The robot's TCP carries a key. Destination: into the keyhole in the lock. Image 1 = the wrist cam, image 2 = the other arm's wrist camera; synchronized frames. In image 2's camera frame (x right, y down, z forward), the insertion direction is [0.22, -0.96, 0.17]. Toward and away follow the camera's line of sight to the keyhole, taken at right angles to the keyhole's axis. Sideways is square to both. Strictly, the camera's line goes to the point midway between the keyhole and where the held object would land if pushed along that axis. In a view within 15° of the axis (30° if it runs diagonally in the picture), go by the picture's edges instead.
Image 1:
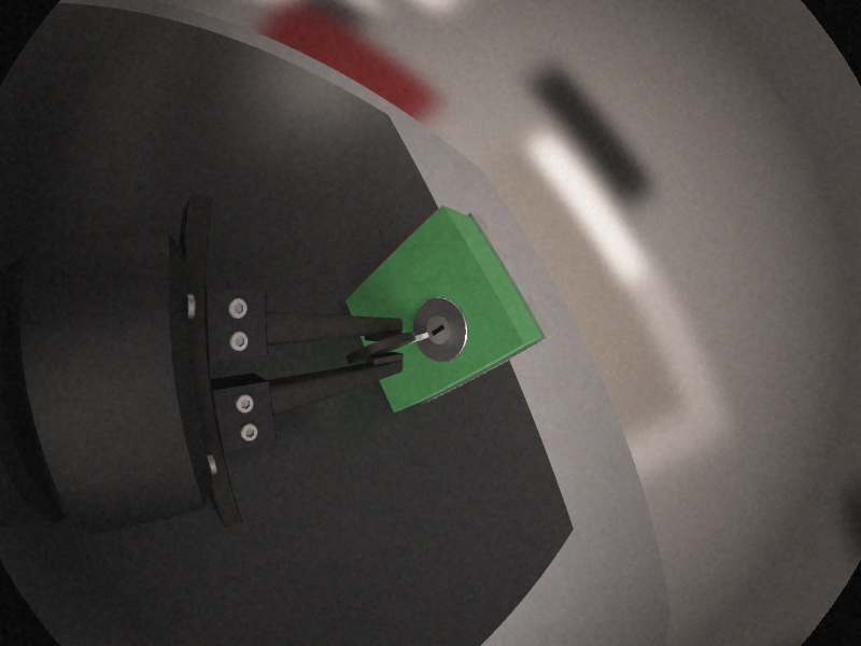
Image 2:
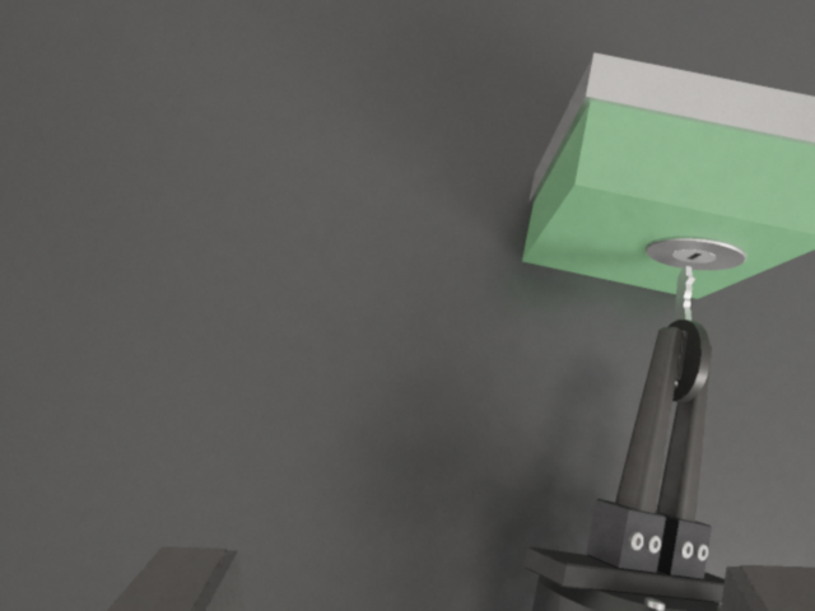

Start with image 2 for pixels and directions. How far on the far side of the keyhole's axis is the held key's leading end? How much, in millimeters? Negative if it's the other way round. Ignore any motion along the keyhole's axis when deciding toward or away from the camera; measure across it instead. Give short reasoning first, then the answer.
Image 2: tip at (686, 267), keyhole at (694, 256)
Image 1: tip at (428, 335), keyhole at (438, 330)
Let g be the gap along the axis, d the offset away from image 2's camera, and s the offset to the right in image 2
s ≈ -1.7 mm
In image 2 it looks 3.9 mm out along the axis: 0.95 g + 0.32 d = 3.9
In image 1 it looks 1.6 mm across the axis (down is positive): 0.68 d + 0.73 s = 1.6
Solving: g = 2.7 mm, d = 4.2 mm
Answer: +4.2
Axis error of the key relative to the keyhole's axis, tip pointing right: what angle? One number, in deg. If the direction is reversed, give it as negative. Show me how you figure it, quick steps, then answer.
Tip at (686, 267)
30 mm back along its center line: (680, 355)
If it were straight, that would be at (674, 354)
The difference has a component of 6.5 px right
At about 3.33 px/mm, that's 6.5 / 3.33 = 2.0 mm
Its back end leans asin(2.0 / 30) = 4° that way, so its tip points left
Answer: -4
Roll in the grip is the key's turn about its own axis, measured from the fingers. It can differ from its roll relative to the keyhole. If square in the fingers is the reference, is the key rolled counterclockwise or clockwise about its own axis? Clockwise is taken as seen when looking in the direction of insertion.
counterclockwise
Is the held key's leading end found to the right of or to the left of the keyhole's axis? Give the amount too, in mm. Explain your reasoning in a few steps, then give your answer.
Tip at (686, 267), keyhole at (694, 256)
Gap along the axis ≈ 2.8 mm
Pushed straight in, it lands at (688, 259)
Its miss has a component of 5.4 px left
Scale that way ≈ 3.28 px/mm
Offset = 5.4 / 3.28 = 1.6 mm
Answer: 1.6 mm left
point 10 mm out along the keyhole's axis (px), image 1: (424, 332)
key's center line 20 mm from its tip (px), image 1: (400, 342)
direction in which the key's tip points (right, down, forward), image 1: [0.56, -0.13, 0.82]
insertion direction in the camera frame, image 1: [0.59, -0.07, 0.80]
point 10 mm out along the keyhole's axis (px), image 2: (689, 285)
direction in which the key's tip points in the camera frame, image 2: [0.15, -0.97, 0.18]
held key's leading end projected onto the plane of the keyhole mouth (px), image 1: (431, 334)
